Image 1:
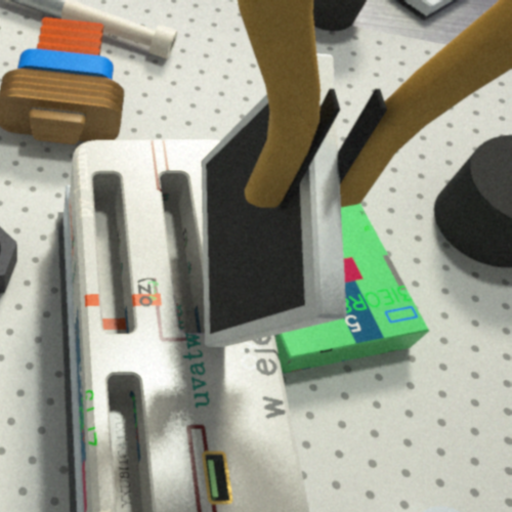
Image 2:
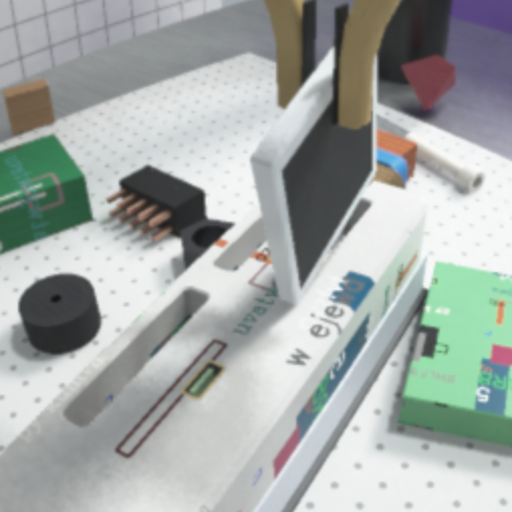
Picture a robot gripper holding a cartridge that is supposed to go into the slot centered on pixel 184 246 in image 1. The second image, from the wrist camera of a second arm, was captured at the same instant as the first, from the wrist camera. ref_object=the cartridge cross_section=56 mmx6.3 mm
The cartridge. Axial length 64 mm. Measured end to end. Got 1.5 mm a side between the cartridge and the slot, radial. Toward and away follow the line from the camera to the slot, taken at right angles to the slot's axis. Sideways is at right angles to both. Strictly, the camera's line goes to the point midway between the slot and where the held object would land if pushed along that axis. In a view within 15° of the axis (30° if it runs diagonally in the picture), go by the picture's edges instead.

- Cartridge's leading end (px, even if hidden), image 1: (212, 251)
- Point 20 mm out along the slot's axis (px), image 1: (198, 208)
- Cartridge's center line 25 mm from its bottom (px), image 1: (247, 230)
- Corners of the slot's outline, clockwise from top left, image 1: (159, 171), (187, 171), (212, 331), (180, 332)
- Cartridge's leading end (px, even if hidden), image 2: (330, 232)
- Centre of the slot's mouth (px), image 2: (325, 239)
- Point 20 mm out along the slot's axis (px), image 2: (327, 188)
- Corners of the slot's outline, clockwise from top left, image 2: (350, 194), (373, 201), (295, 293), (269, 284)
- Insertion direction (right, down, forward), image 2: [-0.02, 0.77, 0.64]
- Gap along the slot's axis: 10 mm
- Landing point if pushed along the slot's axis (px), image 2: (329, 256)
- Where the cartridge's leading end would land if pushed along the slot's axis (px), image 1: (204, 269)
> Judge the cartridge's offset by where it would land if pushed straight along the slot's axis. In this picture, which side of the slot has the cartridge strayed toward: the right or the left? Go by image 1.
It has strayed toward the right.
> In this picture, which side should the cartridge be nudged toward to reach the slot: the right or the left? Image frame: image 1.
It should be nudged toward the left.
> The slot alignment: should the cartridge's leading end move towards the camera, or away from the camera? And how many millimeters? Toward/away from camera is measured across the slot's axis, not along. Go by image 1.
5 mm away
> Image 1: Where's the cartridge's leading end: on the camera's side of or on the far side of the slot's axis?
Camera's side
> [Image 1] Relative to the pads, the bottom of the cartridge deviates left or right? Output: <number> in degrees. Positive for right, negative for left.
-5
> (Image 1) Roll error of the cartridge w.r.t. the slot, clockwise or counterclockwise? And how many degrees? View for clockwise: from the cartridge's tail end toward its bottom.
1° clockwise
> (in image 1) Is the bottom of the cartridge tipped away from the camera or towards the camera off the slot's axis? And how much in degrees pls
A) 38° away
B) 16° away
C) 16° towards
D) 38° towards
B
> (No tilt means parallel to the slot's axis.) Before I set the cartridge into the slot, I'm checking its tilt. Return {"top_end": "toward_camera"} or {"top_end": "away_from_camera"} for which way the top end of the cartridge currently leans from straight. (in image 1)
{"top_end": "toward_camera"}
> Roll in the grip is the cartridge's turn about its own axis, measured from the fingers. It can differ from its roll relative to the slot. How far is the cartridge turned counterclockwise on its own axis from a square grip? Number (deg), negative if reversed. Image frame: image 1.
-1
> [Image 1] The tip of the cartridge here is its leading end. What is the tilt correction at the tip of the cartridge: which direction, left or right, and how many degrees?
Right, 13°
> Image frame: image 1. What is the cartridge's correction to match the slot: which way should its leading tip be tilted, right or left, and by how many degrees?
Right, 13 degrees
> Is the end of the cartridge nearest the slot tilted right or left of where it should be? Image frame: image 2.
right
